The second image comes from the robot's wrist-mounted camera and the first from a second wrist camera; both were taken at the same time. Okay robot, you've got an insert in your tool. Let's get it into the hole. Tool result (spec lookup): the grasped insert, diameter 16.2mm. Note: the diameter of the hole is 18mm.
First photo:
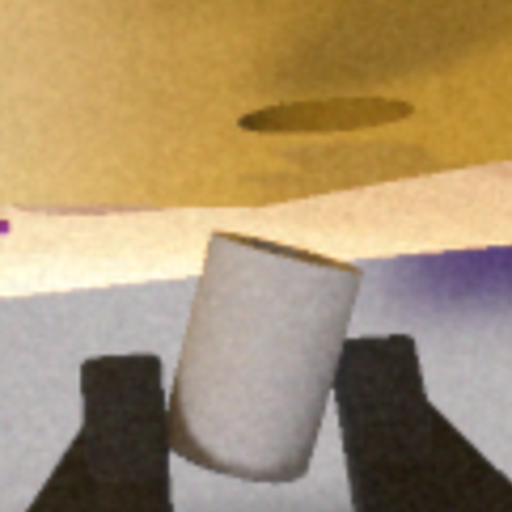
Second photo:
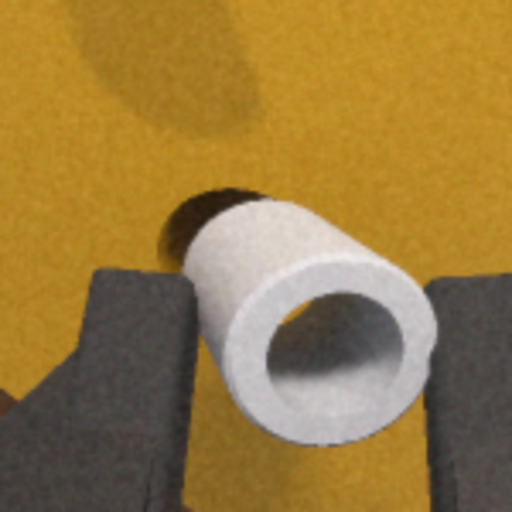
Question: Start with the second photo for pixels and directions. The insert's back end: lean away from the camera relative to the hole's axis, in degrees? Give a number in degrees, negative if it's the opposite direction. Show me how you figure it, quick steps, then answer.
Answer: Leading end at [266, 278]
20 mm back along its center line: [326, 345]
If it were straight, that would be at [244, 390]
The difference has a component of 51.6 px toward the camera
At about 10.39 px/mm, that's 51.6 / 10.39 = 5.0 mm
Its back end leans asin(5.0 / 20) = 14° that way, so its leading end points away from the camera
So: -14
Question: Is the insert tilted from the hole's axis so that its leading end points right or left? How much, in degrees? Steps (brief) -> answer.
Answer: Leading end at [266, 278]
20 mm back along its center line: [326, 345]
If it were straight, that would be at [244, 390]
The difference has a component of 68.6 px right
At about 13.42 px/mm, that's 68.6 / 13.42 = 5.1 mm
Its back end leans asin(5.1 / 20) = 15° that way, so its leading end points left
So: Left, 15°
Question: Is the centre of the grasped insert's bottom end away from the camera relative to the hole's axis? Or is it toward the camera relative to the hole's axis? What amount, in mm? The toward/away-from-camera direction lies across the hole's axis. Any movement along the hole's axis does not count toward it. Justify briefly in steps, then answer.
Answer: The second photo: leading end at [266, 278], hole at [236, 259]
The first photo: leading end at [287, 250], hole at [326, 117]
Let g be the gap along the axis, d the offset away from the second photo's camera, and s the offset to the right in the second photo
s ≈ 3.5 mm
In the second photo it looks 1.1 mm out along the axis: 0.45 g + 0.89 d - 0.03 s = 1.1
In the first photo it looks 13.4 mm out along the axis: 0.98 g - 0.18 d - 0.07 s = 13.4
Solving: g = 13.0 mm, d = -5.2 mm
So: Toward, 5.2 mm
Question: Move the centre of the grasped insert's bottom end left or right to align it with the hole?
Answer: Left
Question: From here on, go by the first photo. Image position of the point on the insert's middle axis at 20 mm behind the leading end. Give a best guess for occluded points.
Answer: [239, 433]
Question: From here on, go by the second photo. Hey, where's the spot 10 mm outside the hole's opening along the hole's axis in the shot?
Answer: [224, 300]
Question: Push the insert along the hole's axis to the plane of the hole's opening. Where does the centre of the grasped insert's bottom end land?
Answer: [275, 227]
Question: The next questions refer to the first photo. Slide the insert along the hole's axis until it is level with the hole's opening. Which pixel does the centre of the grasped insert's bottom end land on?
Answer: [277, 127]
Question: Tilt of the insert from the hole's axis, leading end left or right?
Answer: Right
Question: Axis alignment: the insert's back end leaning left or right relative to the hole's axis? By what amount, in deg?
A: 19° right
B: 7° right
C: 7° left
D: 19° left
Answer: D
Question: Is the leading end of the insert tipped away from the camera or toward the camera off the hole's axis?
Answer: Toward
